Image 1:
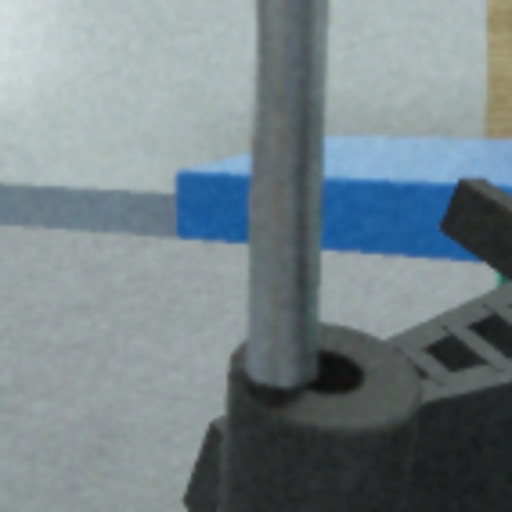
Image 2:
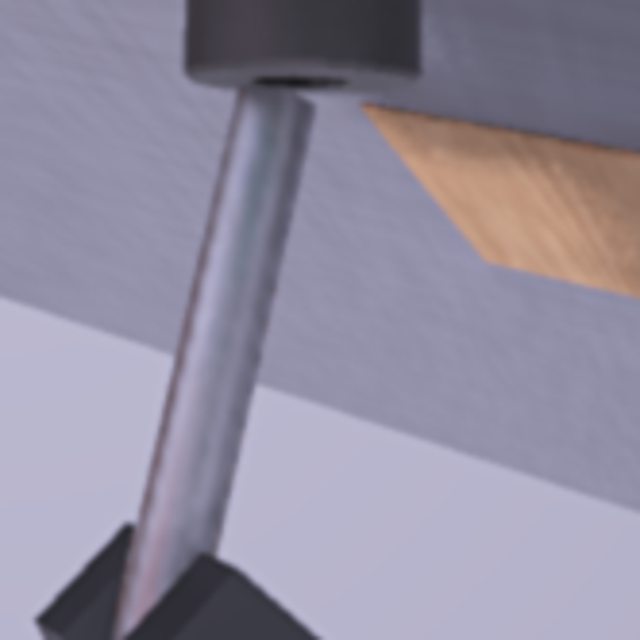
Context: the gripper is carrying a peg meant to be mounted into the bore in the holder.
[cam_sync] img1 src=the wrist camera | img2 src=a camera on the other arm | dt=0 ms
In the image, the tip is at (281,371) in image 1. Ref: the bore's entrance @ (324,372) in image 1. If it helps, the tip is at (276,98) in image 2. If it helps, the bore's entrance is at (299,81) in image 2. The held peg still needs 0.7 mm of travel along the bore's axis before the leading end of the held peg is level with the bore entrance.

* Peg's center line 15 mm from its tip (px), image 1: (286,184)
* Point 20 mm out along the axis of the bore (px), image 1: (352,141)
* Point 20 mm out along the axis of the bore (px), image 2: (291,398)
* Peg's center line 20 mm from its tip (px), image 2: (209,395)
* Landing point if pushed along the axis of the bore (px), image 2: (277,87)
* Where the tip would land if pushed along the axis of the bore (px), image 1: (280,379)
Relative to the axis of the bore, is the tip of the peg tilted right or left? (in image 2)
Right
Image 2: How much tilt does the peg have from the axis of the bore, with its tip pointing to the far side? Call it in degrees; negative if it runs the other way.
+7
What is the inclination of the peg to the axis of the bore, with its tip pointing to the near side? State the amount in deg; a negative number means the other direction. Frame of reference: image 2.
-7
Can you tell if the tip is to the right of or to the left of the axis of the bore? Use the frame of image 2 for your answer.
Left
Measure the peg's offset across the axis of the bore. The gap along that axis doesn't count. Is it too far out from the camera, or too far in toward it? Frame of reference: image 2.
Too far out from the camera, 3 mm.
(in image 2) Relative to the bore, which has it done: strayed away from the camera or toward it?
away
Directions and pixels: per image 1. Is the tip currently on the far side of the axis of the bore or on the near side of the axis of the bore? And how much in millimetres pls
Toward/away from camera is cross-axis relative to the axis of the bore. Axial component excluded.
2 mm to the near side
